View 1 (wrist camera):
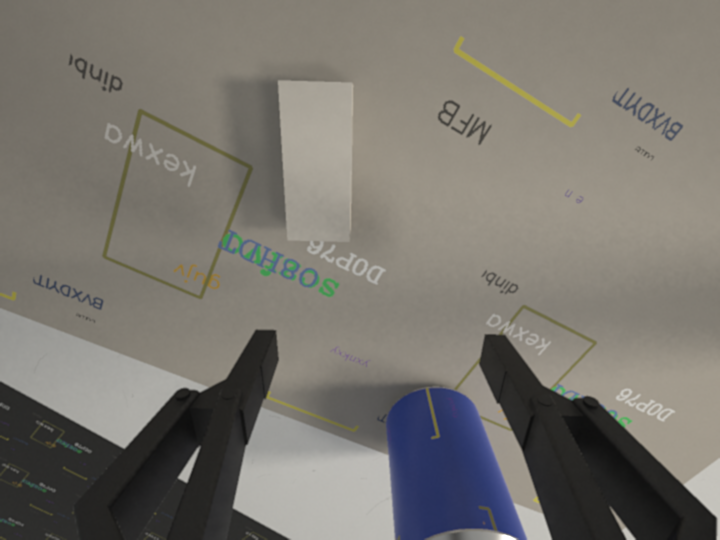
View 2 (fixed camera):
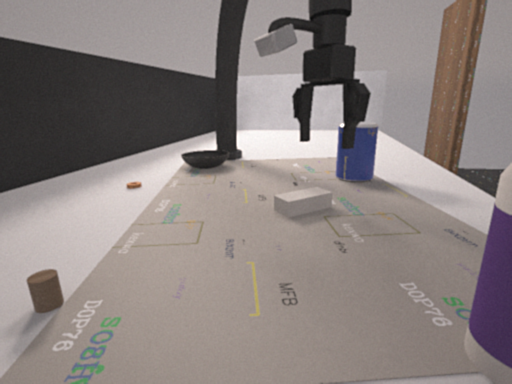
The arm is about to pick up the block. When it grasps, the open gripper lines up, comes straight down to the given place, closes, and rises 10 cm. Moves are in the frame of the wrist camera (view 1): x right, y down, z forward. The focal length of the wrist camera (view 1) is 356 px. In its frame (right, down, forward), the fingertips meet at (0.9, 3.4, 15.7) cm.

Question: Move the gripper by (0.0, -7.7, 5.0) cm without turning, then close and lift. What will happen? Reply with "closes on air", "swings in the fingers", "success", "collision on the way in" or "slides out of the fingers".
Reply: collision on the way in
